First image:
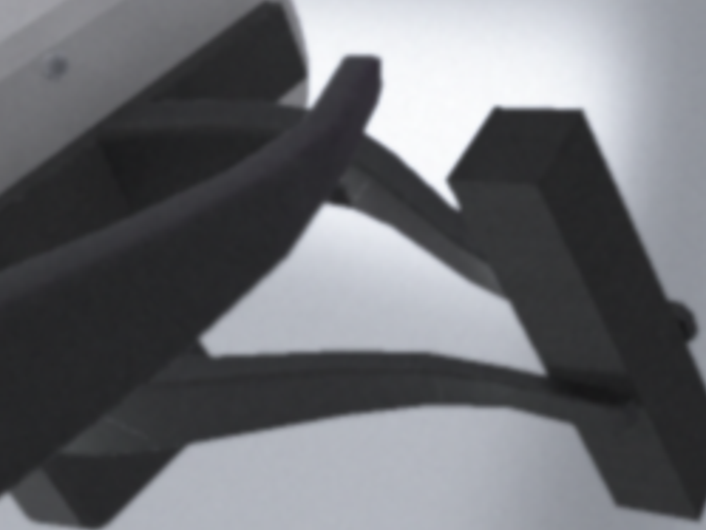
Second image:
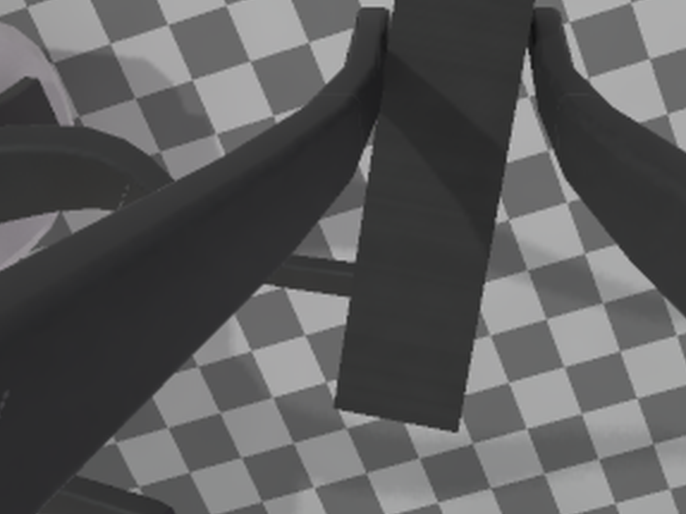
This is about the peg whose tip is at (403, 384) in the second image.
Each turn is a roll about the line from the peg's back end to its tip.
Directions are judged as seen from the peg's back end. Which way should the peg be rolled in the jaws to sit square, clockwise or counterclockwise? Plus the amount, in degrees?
5° counterclockwise
